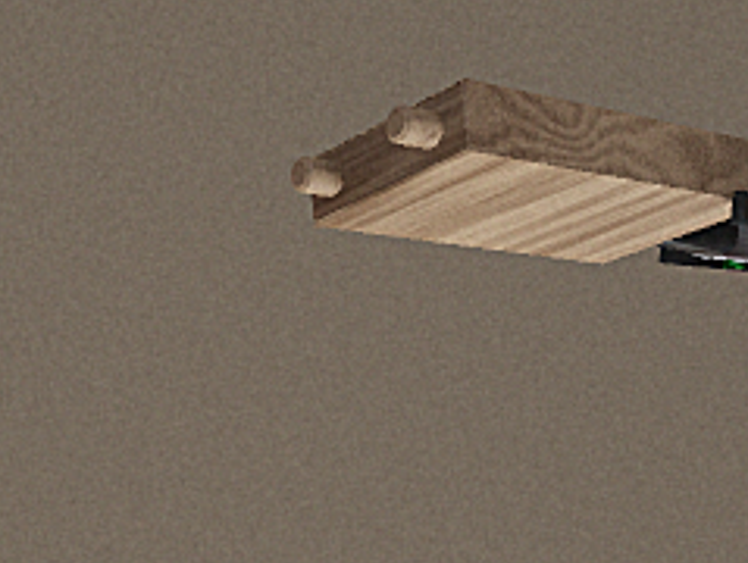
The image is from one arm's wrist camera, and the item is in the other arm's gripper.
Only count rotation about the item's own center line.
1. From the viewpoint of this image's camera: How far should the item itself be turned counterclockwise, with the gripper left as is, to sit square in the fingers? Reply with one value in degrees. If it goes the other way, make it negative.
-20
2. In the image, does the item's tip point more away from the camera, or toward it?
Toward
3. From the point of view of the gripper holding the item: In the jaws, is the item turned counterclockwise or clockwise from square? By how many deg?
20° clockwise
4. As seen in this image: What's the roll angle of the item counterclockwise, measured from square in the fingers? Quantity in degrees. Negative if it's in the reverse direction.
20
